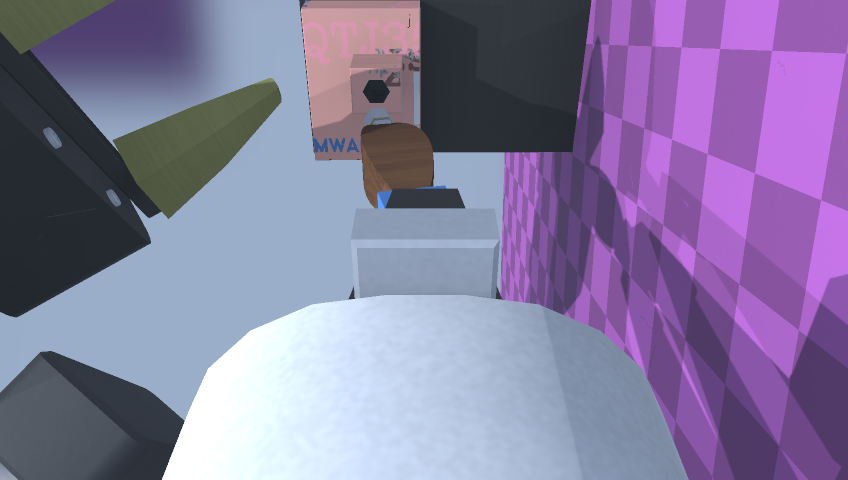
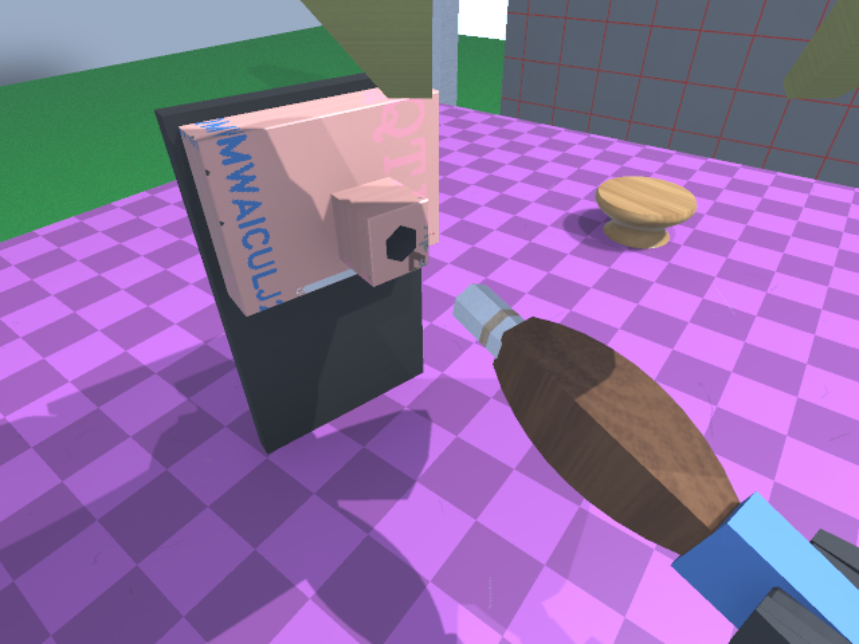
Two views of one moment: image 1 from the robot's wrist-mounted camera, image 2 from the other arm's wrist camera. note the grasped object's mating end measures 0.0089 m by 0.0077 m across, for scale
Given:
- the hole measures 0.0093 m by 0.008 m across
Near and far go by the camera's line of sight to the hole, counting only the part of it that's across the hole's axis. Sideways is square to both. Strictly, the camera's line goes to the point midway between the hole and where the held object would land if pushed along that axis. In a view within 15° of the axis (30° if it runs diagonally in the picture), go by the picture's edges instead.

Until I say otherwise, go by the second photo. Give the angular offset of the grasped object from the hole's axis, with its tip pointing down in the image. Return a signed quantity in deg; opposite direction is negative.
-7.6
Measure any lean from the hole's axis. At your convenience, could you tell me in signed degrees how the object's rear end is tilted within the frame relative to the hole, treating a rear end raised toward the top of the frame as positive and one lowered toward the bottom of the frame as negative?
-7.6°
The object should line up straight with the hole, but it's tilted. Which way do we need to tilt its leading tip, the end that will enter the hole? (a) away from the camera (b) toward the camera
a
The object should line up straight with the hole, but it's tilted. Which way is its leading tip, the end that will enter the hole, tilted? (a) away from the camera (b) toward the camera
b
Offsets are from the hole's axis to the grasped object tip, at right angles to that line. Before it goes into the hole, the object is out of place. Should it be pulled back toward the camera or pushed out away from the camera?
Pulled back
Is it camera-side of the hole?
No.
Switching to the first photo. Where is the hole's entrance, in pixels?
(376, 91)
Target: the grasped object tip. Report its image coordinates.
(377, 119)
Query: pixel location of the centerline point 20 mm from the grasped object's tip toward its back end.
(388, 145)
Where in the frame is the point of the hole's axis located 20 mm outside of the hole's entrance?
(372, 114)
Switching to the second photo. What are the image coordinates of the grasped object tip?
(468, 298)
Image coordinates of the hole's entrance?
(401, 244)
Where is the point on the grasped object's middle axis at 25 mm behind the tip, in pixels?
(560, 386)
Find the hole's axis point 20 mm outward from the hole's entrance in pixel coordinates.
(458, 283)
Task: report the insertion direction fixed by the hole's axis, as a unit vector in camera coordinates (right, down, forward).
[-0.60, -0.49, 0.63]
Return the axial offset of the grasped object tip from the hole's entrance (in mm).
23.6
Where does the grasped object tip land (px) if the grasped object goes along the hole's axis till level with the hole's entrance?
(400, 250)
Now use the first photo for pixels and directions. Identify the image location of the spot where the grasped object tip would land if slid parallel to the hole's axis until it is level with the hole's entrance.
(381, 92)
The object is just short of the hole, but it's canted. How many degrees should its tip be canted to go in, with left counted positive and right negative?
-11.4°
